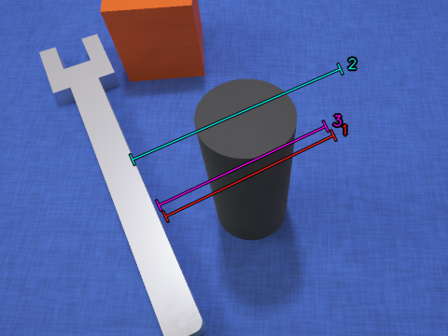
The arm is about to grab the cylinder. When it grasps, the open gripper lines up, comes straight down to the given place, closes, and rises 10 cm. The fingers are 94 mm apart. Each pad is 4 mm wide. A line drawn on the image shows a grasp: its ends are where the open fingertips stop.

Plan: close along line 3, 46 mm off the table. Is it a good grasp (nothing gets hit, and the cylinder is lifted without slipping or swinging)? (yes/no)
yes
